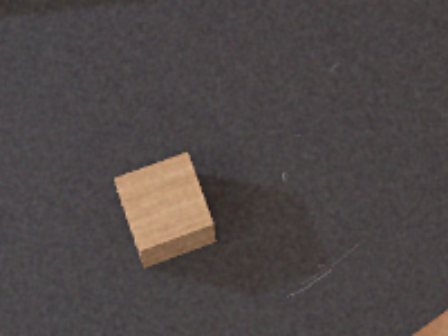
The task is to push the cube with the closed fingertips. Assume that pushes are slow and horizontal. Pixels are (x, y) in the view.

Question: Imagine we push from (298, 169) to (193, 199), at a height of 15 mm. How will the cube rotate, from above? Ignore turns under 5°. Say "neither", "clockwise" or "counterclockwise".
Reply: neither
